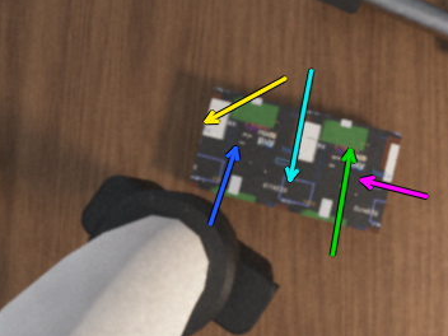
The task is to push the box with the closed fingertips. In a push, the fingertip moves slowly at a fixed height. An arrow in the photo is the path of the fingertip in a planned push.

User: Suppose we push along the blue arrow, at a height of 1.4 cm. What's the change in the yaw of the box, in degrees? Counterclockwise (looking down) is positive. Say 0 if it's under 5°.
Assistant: -25
